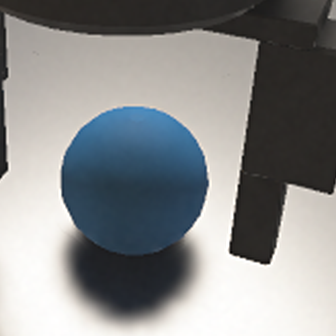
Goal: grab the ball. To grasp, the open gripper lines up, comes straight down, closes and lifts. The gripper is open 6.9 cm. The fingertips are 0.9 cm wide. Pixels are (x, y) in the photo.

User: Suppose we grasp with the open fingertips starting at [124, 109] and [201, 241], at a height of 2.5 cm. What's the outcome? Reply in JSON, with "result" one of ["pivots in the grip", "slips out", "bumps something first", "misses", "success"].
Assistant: {"result": "success"}
